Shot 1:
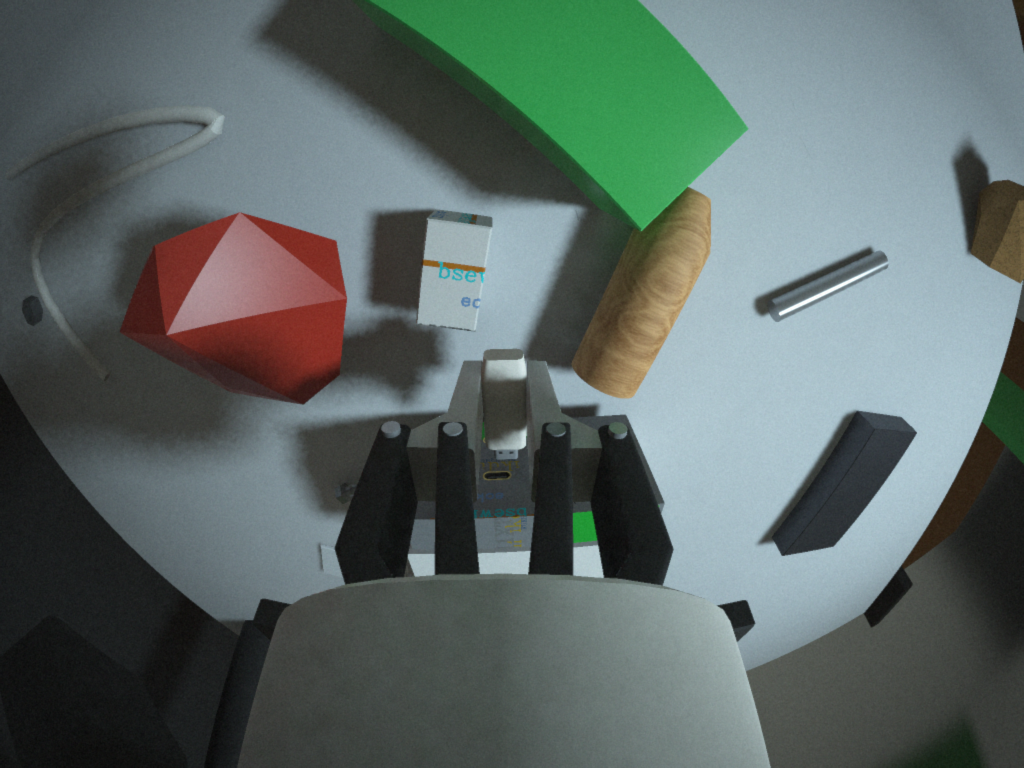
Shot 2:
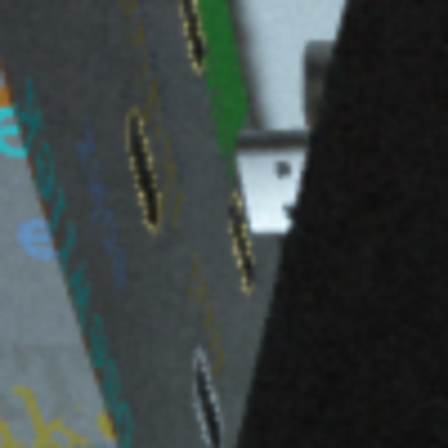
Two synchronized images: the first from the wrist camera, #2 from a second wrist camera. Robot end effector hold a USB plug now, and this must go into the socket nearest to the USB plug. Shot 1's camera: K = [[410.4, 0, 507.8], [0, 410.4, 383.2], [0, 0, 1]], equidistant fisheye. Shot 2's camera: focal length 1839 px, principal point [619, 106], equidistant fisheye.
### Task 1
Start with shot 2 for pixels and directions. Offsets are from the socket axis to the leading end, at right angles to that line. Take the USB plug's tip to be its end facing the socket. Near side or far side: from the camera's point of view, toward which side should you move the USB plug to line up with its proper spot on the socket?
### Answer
Near side
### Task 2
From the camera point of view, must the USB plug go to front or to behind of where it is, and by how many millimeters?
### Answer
To front, 4.3 mm
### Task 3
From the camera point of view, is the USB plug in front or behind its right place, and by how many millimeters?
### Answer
Behind, 4.3 mm
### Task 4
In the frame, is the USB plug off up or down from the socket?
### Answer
down
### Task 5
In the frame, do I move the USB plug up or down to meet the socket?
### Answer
up
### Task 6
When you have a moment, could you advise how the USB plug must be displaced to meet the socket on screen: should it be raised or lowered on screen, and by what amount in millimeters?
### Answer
Raised, 1.2 mm
